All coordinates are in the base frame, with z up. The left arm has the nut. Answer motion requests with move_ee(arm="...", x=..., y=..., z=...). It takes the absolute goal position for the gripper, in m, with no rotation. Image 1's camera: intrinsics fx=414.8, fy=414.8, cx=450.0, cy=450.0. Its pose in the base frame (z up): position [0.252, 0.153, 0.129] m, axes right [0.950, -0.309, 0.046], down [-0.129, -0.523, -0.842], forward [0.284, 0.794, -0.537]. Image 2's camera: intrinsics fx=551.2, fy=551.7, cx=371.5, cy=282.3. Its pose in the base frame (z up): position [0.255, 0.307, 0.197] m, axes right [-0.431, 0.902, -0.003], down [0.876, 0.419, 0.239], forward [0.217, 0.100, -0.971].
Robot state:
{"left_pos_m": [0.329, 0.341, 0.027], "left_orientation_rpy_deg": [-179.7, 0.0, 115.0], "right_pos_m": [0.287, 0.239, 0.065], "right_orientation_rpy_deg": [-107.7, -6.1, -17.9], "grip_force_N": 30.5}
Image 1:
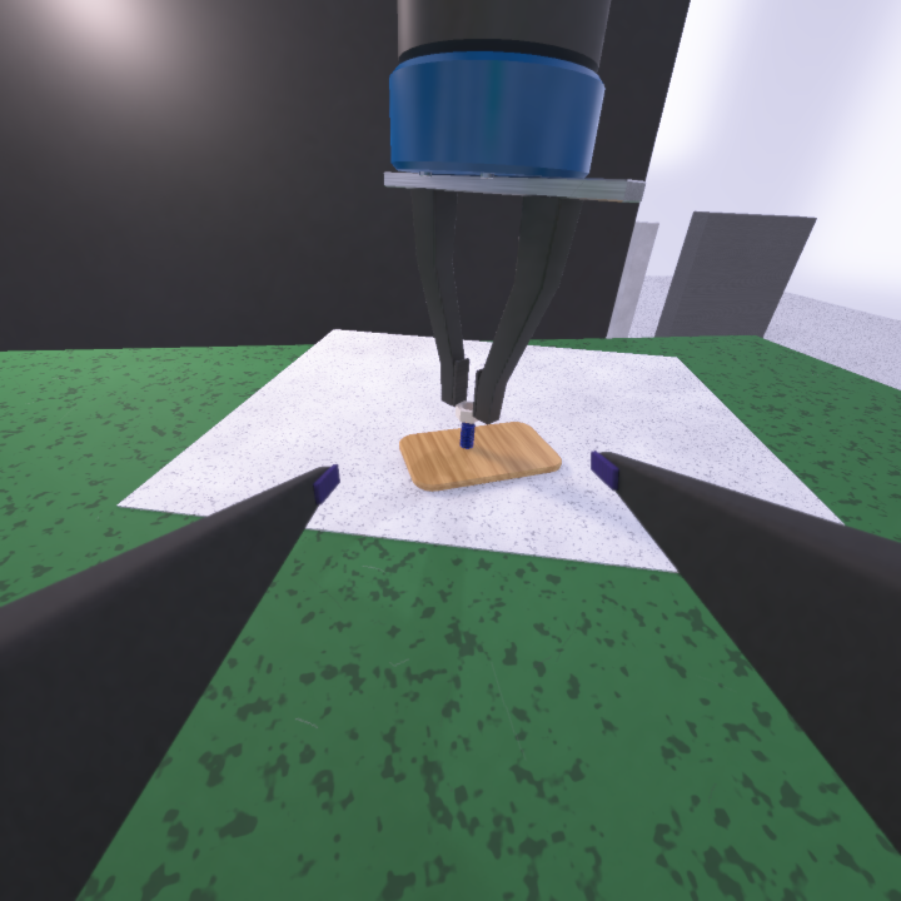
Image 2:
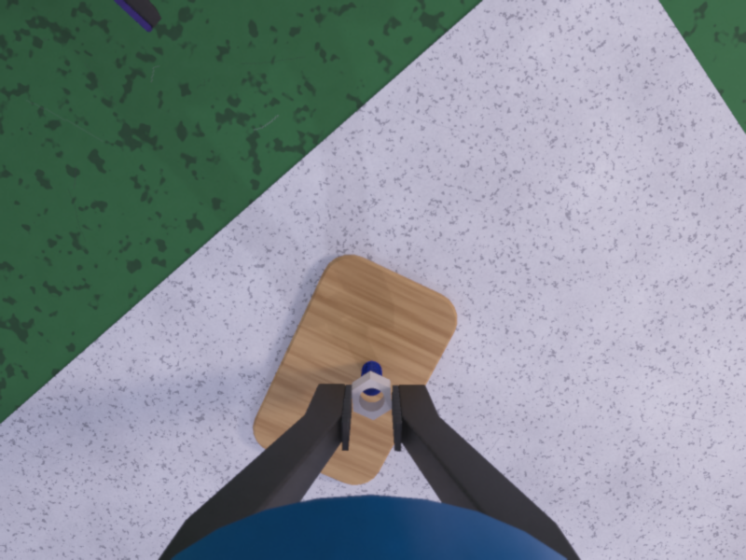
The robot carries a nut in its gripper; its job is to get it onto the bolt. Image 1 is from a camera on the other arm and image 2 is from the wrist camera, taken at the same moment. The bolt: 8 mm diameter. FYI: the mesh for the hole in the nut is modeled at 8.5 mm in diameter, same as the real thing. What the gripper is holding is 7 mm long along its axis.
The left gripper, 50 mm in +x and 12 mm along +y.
move_ee(arm="left", x=0.379, y=0.353, z=0.027)
